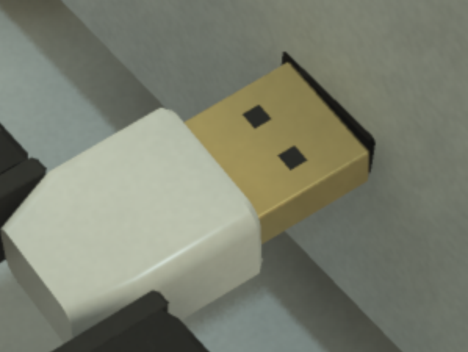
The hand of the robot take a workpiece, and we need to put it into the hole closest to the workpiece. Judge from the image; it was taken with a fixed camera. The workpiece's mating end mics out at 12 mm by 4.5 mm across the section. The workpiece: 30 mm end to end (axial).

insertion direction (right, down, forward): [0.81, -0.47, 0.36]
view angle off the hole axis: 63.0°
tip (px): (329, 120)
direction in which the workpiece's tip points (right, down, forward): [0.84, -0.49, 0.24]
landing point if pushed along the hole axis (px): (335, 116)
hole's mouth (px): (326, 111)
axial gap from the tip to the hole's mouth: 0.0008 m
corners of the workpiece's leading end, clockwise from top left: (288, 59), (370, 152), (369, 181), (289, 89)

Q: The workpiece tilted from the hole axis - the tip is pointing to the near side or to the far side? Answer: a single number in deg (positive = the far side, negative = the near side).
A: -7.4

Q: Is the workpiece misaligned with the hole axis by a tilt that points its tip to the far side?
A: no

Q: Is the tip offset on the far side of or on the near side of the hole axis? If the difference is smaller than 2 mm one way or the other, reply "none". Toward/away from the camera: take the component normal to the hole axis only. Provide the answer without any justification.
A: none

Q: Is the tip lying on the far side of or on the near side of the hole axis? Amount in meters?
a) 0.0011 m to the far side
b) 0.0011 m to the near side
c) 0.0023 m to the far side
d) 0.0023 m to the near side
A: b

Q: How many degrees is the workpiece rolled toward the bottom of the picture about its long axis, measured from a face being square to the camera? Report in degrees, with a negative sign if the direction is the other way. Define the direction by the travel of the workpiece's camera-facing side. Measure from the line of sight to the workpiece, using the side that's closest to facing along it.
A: -29.6
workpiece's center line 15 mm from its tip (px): (185, 204)
